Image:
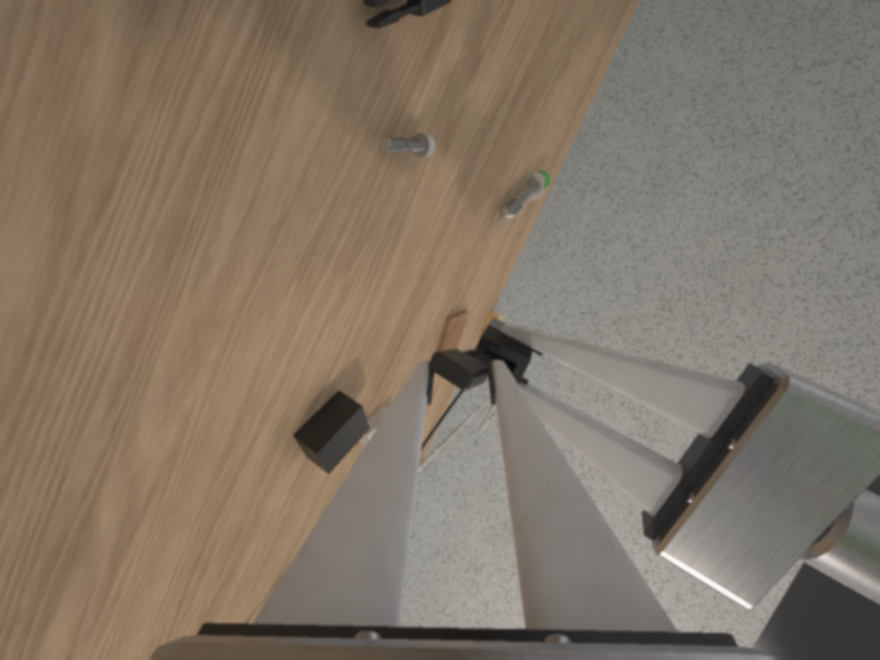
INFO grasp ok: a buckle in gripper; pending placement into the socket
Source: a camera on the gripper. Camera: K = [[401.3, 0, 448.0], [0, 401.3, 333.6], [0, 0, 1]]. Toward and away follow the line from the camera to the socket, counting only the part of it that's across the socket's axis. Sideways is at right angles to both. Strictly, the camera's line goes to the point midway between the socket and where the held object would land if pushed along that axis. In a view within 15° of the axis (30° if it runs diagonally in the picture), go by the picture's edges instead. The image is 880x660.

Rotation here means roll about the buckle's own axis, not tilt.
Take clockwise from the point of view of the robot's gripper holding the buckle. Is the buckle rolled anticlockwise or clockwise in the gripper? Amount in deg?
clockwise, 27°

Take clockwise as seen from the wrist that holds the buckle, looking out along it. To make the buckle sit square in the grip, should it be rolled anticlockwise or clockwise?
anticlockwise

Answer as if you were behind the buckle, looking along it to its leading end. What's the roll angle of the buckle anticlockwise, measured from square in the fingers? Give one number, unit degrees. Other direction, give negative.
-27
